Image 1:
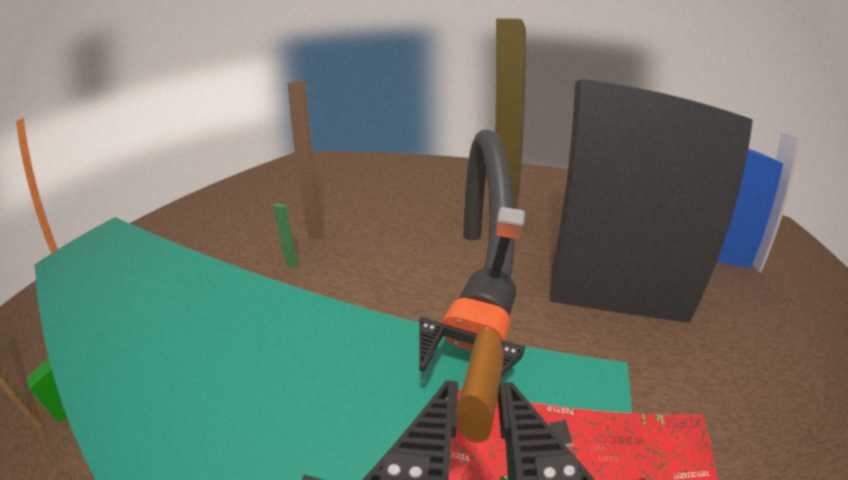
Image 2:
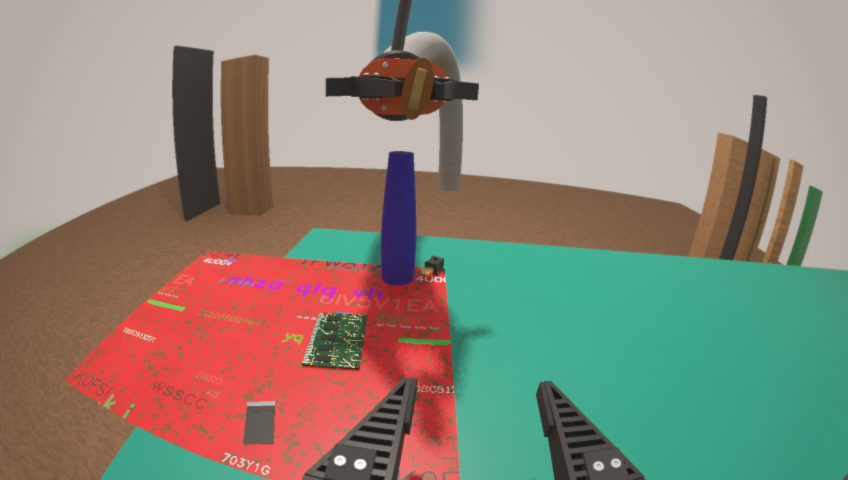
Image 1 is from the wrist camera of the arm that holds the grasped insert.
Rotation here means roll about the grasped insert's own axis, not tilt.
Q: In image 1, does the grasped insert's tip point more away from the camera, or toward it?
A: away
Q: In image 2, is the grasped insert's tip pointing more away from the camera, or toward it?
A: toward
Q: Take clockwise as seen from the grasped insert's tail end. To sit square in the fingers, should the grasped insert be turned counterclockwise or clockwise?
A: clockwise
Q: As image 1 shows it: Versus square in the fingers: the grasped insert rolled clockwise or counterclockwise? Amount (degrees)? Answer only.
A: 10° counterclockwise
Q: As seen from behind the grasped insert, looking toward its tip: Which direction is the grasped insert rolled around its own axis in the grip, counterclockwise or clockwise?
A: counterclockwise
